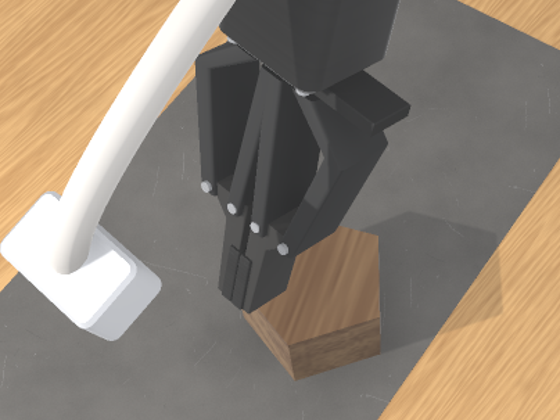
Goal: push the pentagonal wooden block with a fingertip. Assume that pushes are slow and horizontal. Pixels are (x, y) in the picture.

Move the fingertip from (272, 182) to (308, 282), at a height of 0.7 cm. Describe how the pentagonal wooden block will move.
It slides along with almost no turn.
